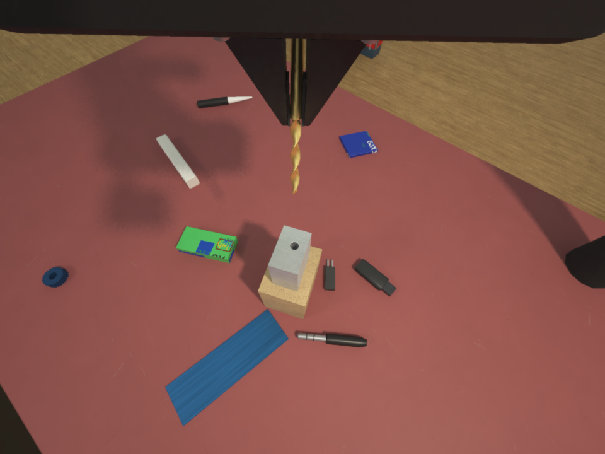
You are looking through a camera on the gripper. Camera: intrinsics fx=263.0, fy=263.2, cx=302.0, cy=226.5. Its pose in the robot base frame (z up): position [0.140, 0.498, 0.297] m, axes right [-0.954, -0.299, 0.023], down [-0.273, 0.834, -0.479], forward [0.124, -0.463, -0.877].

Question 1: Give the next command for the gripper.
Tilt the grasped part's top 16.8° toward the camera, pivoting on its bottom. Move the grasped part 0.7 mm away from the camera. Then guide it straight in.
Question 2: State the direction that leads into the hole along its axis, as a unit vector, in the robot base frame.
[0.00, 0.00, -1.00]
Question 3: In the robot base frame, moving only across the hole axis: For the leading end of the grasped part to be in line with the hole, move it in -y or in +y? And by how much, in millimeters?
0.6 mm -y
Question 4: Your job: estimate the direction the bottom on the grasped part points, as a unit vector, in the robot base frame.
[-0.07, 0.28, -0.96]
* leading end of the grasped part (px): (294, 191)
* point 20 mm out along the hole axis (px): (294, 233)
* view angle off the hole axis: 24.6°
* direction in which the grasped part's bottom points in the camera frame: [-0.04, 0.71, 0.70]
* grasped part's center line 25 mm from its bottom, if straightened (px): (294, 158)
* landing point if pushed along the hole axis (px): (294, 246)
